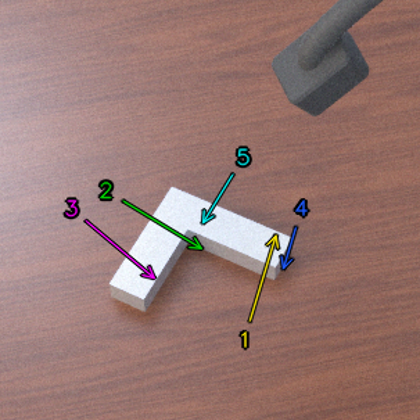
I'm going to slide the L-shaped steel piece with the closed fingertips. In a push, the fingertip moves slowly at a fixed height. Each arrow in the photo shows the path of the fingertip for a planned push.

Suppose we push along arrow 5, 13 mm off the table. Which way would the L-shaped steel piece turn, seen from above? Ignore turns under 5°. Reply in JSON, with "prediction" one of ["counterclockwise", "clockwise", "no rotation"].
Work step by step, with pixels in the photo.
The push goes from [232, 174] to [203, 222].
In the photo, it goes mostly down.
The center of mass is at [193, 244].
The push's line passes through the center of mass.
Pushing down, through the center of mass, slides it with almost no turn.
Answer: {"prediction": "no rotation"}
